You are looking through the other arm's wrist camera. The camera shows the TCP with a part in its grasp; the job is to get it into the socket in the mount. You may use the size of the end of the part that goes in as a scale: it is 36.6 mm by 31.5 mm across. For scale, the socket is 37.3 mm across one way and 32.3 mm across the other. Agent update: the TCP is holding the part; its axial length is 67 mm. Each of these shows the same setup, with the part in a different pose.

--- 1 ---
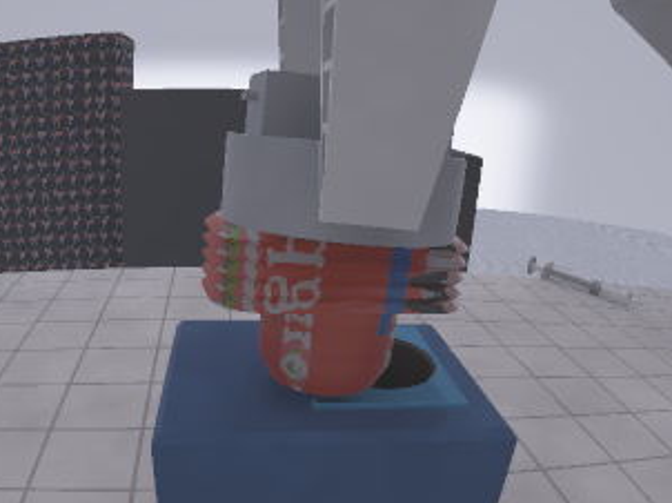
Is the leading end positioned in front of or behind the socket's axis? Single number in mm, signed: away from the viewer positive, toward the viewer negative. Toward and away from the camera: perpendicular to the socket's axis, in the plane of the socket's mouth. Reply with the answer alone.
-15.6
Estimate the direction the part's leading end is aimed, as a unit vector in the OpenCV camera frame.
[-0.10, 0.90, 0.42]
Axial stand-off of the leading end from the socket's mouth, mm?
2.1 mm

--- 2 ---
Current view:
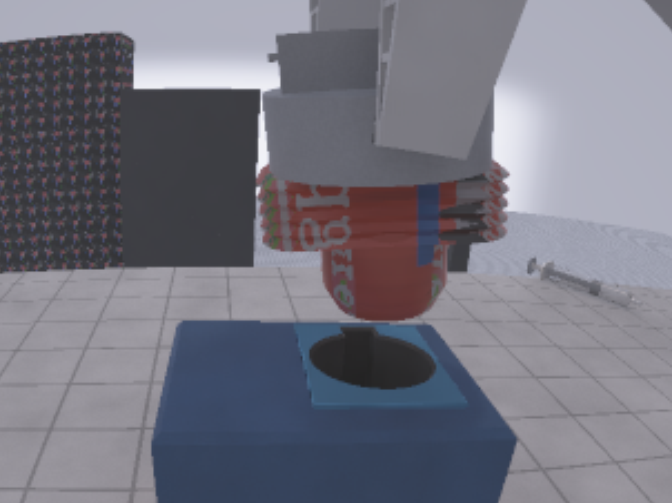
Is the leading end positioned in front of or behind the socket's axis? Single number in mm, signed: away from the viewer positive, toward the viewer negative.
2.0
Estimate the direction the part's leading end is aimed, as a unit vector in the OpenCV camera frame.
[0.08, 0.82, 0.56]
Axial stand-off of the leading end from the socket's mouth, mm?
16.5 mm

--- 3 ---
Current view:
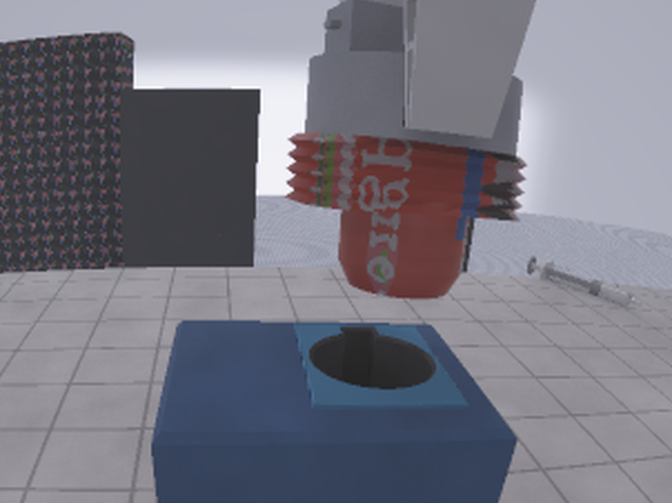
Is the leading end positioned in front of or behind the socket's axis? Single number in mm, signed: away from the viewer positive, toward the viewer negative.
1.0
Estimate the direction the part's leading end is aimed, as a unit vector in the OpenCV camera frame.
[-0.06, 0.91, 0.41]
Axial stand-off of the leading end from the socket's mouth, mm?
20.7 mm

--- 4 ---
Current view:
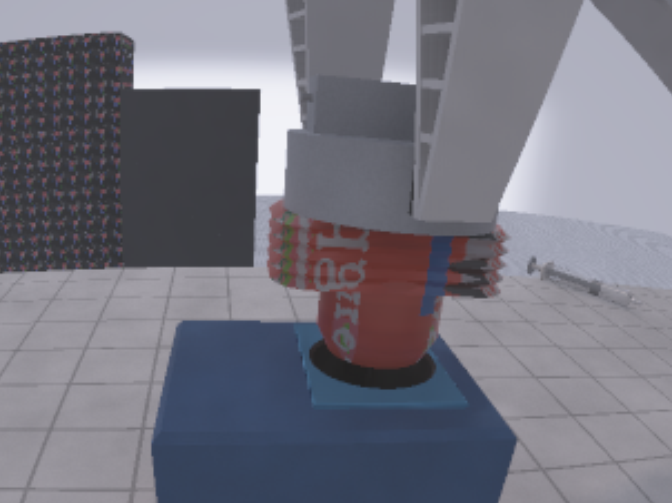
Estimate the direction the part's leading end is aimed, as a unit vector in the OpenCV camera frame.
[-0.06, 0.88, 0.47]
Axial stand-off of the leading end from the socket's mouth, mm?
3.4 mm

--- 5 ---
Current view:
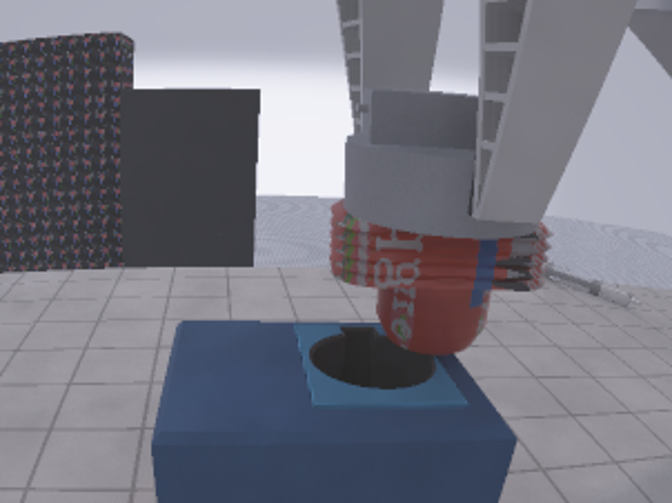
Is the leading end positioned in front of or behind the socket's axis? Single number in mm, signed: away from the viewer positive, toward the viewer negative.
15.6
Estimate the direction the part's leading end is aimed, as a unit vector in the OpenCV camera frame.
[-0.01, 0.85, 0.53]
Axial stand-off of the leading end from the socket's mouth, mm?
3.3 mm

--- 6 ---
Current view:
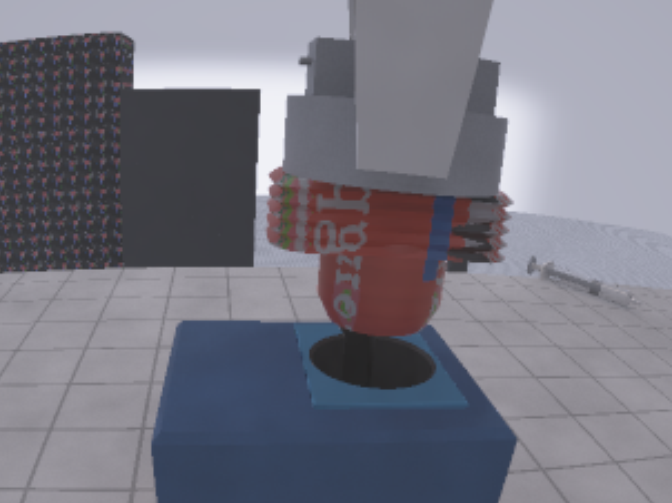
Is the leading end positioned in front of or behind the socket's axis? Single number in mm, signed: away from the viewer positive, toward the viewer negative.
0.0
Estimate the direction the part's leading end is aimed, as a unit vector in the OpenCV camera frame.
[-0.06, 0.88, 0.47]
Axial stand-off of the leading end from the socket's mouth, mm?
11.9 mm
